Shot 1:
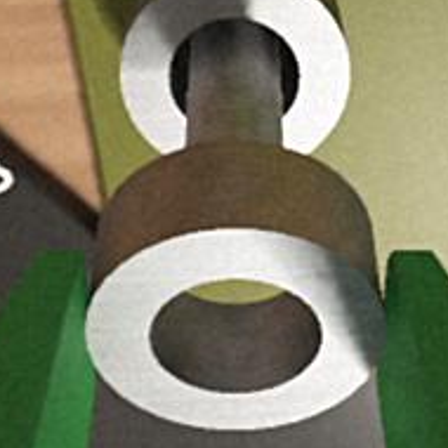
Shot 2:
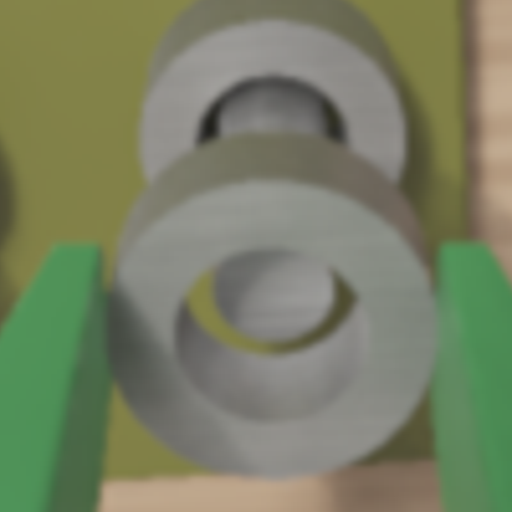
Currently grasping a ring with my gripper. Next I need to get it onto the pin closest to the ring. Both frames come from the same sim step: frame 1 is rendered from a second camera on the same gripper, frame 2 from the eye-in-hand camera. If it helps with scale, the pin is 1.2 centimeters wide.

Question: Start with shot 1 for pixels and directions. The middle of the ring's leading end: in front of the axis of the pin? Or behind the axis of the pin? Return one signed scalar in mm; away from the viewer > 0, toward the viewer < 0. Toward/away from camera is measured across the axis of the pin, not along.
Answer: 3

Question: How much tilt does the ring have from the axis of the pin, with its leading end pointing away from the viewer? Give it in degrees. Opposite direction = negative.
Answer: -6

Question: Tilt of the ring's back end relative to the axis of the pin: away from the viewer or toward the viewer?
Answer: away

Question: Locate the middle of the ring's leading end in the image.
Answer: [235, 248]

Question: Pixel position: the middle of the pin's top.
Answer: [234, 219]

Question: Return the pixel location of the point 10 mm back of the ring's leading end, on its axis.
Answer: [235, 315]

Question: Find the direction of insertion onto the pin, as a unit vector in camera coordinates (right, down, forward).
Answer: [0.00, -0.65, 0.76]

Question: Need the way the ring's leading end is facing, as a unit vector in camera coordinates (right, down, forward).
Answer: [-0.01, -0.73, 0.69]

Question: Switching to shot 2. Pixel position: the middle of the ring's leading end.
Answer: [272, 275]

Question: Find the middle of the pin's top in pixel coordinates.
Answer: [272, 290]

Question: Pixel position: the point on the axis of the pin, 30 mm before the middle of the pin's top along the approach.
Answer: [273, 475]

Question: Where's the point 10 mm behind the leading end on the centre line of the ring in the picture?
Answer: [271, 321]

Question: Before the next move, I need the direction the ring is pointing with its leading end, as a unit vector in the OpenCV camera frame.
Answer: [0.01, -0.47, 0.88]

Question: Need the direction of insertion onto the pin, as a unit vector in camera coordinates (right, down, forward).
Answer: [0.00, -0.56, 0.83]

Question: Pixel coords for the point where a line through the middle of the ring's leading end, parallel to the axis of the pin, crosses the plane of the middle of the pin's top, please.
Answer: [272, 266]

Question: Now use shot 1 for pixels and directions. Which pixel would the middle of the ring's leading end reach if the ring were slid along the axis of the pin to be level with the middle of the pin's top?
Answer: [235, 238]

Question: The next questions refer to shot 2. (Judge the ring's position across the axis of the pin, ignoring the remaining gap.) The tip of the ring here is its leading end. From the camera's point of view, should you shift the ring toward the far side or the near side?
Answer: The far side

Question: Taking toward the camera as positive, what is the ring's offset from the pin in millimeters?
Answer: 3 mm

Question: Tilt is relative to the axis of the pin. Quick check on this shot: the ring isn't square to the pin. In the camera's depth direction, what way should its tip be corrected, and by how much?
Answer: Toward the camera, 6°
